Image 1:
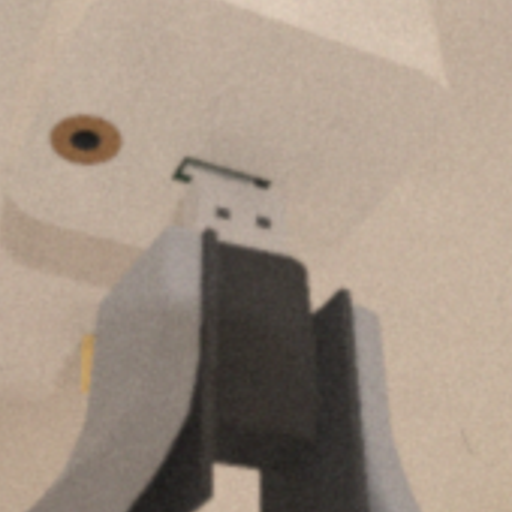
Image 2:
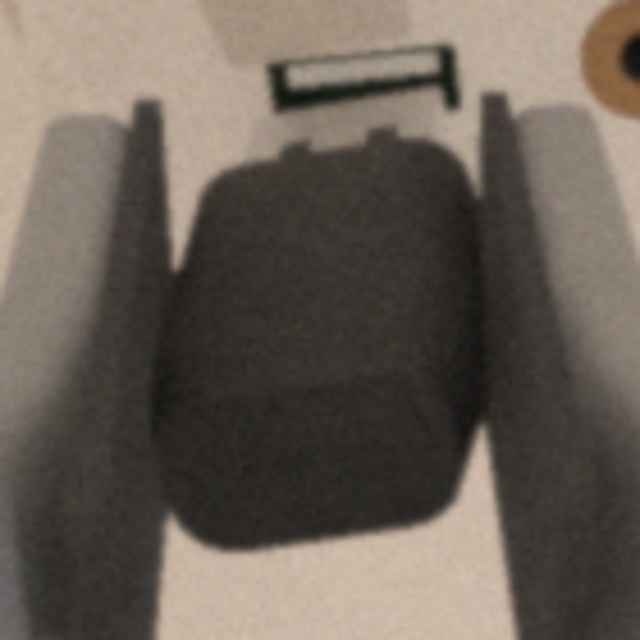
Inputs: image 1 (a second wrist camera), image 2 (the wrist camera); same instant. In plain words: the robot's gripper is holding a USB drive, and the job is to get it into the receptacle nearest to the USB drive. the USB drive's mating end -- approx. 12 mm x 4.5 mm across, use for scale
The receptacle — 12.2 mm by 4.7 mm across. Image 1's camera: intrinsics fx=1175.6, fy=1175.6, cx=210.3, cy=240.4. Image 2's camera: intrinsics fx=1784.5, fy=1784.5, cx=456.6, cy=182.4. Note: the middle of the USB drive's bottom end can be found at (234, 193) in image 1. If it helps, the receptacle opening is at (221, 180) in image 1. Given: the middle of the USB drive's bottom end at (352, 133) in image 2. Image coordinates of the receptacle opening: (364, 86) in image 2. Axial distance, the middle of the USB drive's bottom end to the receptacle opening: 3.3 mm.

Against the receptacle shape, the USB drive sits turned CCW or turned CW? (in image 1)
CCW
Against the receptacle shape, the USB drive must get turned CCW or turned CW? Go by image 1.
CW
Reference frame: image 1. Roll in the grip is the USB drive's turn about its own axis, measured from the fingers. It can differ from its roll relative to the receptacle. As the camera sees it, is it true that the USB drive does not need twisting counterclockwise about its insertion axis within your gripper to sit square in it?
Yes
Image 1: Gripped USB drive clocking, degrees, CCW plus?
+11°
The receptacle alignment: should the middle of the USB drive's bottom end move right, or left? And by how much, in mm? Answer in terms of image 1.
Left, 1.5 mm
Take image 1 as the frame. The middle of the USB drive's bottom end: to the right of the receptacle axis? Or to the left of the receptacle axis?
Right
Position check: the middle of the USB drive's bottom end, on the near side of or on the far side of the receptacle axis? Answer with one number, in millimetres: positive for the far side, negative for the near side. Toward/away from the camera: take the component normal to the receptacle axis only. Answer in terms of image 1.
-1.1
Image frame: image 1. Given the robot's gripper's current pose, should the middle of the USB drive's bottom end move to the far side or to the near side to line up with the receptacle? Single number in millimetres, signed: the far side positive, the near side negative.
1.1
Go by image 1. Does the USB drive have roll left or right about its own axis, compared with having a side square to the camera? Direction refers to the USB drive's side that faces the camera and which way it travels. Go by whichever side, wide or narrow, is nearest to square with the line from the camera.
Right
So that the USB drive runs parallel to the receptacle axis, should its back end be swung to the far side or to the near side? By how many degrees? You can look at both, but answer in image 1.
0°
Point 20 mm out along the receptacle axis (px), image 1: (226, 309)
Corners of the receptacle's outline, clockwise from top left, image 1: (185, 155), (273, 181), (256, 203), (170, 178)
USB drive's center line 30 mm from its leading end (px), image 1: (245, 403)
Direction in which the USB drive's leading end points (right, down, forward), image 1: [-0.03, -0.78, 0.62]
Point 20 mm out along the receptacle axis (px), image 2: (346, 232)
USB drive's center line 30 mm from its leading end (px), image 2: (317, 398)
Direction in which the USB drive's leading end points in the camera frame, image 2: [0.00, -0.45, 0.89]
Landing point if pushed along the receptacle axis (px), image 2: (354, 112)
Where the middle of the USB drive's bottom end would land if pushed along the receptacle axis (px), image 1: (233, 173)
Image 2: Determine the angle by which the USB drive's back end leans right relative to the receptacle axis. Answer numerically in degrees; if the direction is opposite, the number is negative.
0
